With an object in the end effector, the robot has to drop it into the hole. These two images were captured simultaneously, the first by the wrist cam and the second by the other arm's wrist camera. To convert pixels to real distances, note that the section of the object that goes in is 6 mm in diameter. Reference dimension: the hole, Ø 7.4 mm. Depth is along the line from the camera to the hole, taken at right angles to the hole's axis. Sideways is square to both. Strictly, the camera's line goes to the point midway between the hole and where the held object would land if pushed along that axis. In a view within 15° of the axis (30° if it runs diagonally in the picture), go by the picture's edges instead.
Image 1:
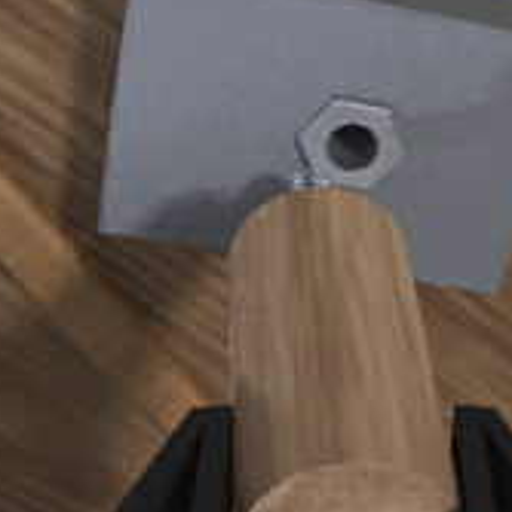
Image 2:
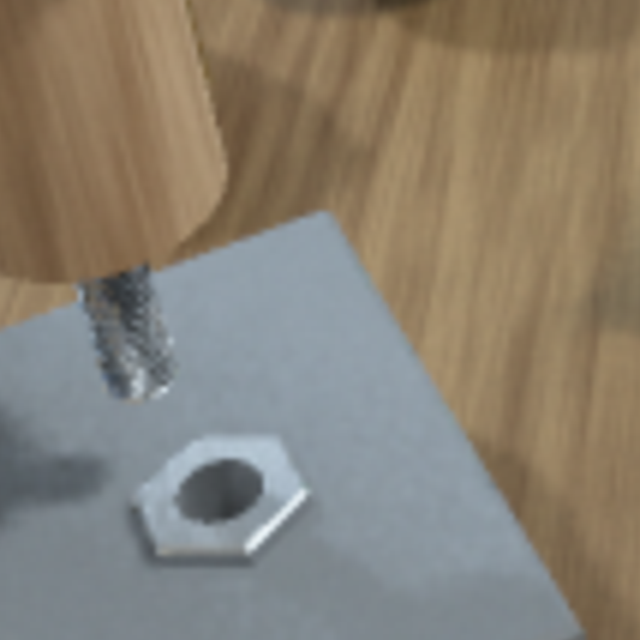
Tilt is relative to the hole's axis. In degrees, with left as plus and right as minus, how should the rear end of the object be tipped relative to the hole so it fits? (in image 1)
+2°

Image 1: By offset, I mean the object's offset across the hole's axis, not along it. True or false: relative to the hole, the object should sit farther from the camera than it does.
False

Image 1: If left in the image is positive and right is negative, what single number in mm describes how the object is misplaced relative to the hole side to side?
+6.2 mm

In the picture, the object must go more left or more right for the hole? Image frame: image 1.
More right
